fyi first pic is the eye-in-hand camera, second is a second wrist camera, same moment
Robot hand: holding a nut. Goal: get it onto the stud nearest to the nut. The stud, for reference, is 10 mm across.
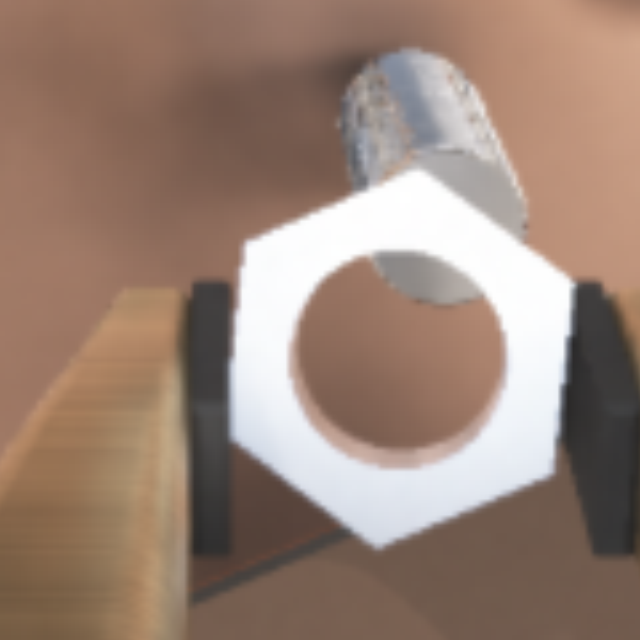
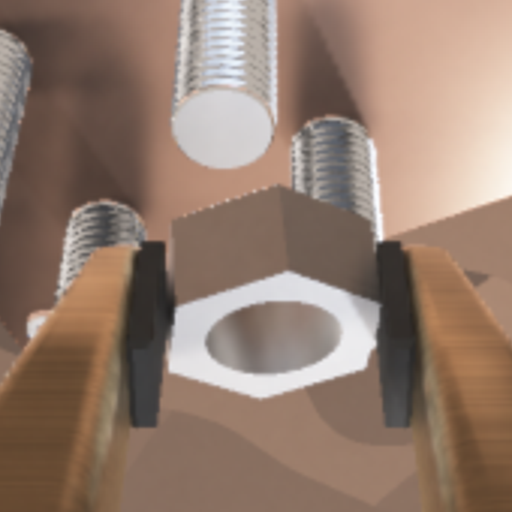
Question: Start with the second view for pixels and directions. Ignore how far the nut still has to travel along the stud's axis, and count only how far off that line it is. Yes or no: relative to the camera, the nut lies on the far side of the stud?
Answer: No
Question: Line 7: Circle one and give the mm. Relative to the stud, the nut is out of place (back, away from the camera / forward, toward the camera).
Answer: Forward, toward the camera, 2 mm
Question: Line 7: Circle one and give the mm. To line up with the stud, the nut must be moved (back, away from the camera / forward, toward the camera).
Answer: Back, away from the camera, 2 mm
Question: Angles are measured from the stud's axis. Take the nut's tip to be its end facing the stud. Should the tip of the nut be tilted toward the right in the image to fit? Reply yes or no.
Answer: yes
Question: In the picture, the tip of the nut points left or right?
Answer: left
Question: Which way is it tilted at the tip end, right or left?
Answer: left
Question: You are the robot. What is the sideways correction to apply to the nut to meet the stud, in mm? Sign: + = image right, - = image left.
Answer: -4 mm
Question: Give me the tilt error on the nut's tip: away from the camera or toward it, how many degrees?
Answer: Toward the camera, 13°
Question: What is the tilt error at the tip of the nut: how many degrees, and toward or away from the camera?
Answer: 13° toward the camera
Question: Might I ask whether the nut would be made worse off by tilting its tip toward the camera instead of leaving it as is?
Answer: Yes
